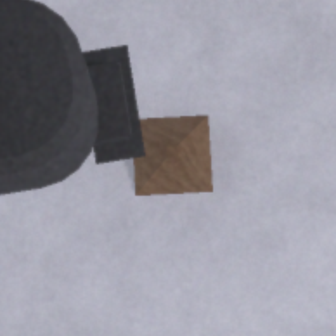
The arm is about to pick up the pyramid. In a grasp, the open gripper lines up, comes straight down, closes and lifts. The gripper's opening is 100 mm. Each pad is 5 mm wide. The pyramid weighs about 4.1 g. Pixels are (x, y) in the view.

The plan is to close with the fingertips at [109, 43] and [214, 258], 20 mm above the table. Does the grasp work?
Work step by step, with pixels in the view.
Way in: clear.
Between the pads: nothing. They close 5 mm short of it.
Answer: No.
